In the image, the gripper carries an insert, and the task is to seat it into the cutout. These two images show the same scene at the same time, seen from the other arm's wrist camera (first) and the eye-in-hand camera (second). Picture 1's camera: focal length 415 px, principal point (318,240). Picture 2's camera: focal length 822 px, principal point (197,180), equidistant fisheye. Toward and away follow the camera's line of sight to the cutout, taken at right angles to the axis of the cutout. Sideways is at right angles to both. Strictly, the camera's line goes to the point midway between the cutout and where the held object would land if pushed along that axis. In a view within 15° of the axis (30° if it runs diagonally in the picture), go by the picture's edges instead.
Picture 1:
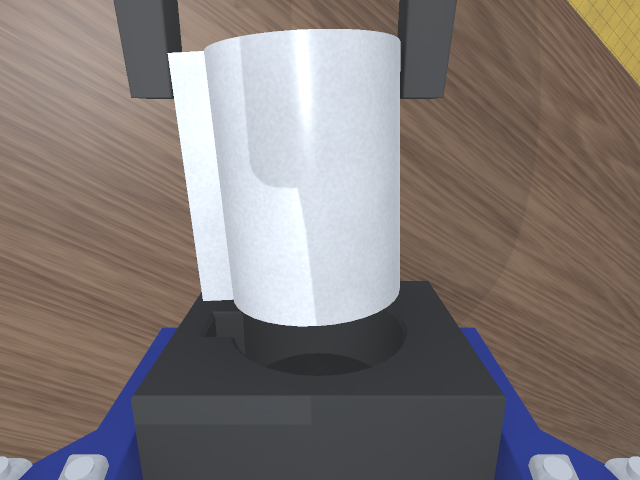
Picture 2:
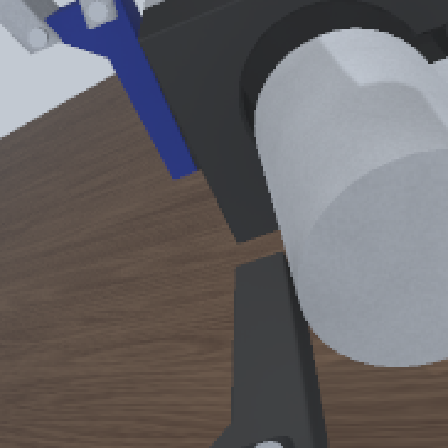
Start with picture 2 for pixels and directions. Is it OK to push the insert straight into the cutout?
No. Swing the insert's tail end 3.0° left, pivoting on its leading end. Shift the insert 0.5 mm left and 2.7 mm closer to the camera. Then slide it straight in.
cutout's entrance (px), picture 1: (318,323)
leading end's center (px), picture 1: (316,286)
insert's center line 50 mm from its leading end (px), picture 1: (303,70)
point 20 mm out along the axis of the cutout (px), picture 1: (318,246)
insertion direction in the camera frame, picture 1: [0.00, 0.96, 0.29]
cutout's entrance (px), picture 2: (337,94)
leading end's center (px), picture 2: (350,120)
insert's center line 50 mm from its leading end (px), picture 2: (419,252)
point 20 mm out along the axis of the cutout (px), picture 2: (353,134)
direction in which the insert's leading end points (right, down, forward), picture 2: [-0.06, -0.48, 0.88]
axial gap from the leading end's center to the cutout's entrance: 8.7 mm
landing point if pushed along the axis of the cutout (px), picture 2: (343,103)
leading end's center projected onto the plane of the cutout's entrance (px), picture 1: (316,318)
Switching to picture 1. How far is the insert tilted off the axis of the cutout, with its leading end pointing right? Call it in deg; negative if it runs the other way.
3.0
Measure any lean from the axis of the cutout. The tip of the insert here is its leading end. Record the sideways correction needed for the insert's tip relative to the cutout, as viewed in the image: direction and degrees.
Left, 3.0°
